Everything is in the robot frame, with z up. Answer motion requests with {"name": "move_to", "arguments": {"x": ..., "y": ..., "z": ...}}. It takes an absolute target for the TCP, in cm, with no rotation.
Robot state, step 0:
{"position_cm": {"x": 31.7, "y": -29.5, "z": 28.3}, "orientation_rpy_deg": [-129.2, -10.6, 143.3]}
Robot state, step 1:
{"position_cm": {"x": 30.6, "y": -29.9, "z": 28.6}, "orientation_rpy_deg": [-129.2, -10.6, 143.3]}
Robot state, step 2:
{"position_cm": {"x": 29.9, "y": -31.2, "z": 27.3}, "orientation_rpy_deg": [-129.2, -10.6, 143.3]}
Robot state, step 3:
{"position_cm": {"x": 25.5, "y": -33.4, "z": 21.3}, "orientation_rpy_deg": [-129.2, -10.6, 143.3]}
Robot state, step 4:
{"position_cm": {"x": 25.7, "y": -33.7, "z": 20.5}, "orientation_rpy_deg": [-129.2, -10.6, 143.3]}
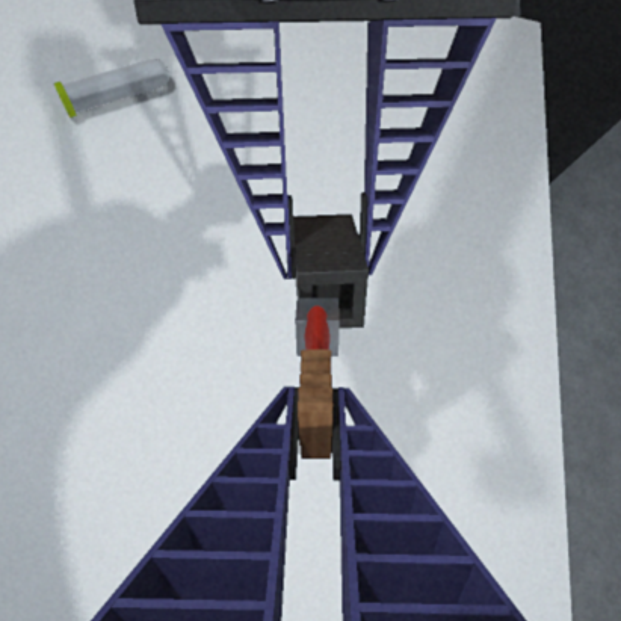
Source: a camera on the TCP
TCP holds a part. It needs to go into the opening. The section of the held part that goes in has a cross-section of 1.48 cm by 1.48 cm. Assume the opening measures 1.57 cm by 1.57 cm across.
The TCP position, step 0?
{"x": 31.7, "y": -29.5, "z": 28.3}
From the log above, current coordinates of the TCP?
{"x": 25.7, "y": -33.7, "z": 20.5}
